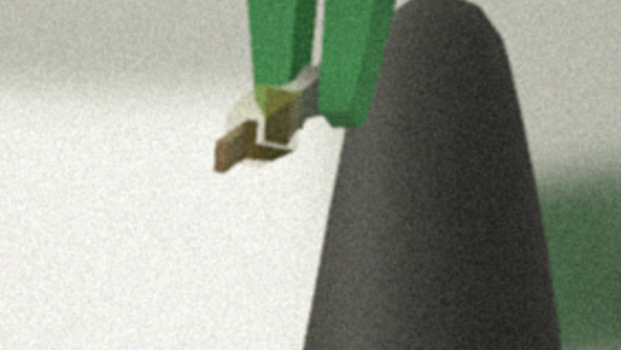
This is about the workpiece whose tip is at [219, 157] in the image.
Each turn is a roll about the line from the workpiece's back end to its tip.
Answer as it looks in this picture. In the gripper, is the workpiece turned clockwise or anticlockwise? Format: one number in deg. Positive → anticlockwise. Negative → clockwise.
-12
